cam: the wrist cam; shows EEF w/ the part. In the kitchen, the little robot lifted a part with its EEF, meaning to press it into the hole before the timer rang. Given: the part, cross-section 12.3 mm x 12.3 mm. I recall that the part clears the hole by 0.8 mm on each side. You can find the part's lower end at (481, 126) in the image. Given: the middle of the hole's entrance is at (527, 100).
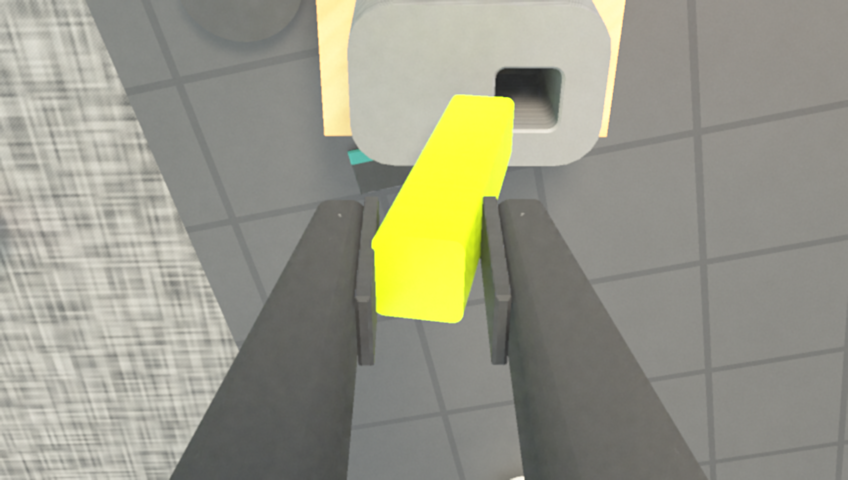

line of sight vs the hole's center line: 25°
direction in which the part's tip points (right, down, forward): [0.19, -0.44, 0.88]
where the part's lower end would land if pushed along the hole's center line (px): (477, 101)
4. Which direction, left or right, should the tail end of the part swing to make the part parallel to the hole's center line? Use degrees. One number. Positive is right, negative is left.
10
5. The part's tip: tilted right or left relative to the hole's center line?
right
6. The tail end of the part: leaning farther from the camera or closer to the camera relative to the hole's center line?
closer
